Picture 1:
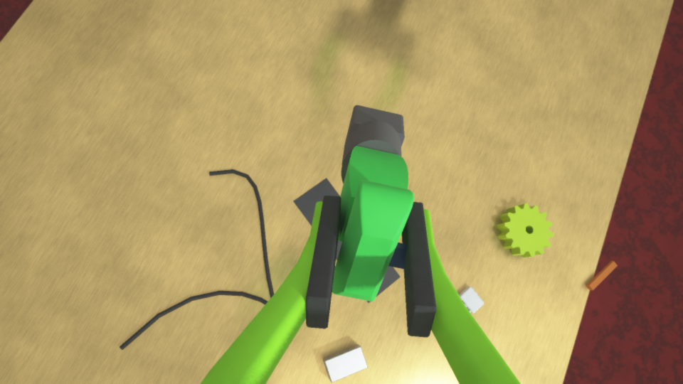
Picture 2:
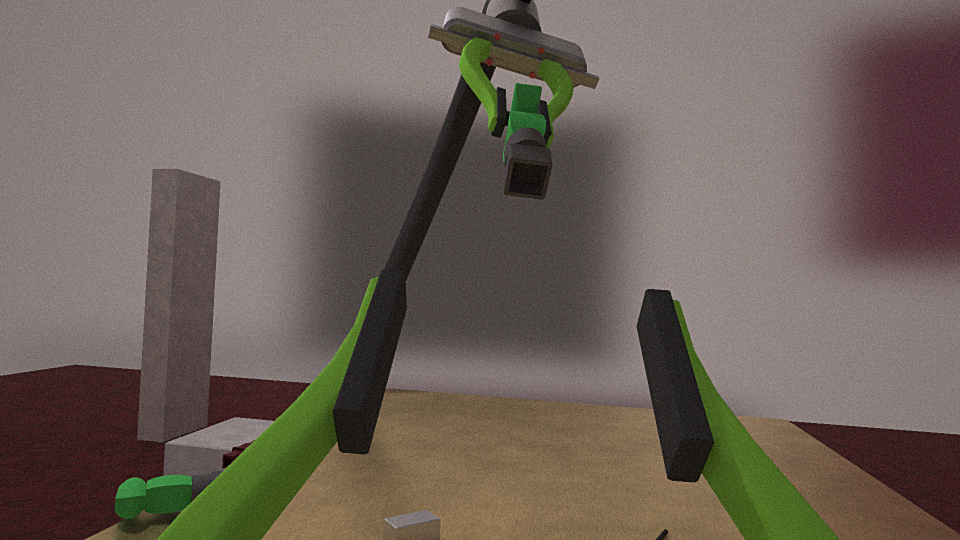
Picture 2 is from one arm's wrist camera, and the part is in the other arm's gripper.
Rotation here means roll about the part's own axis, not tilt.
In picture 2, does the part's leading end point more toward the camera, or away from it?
toward
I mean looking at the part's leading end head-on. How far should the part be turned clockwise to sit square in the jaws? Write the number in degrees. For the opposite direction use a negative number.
+10
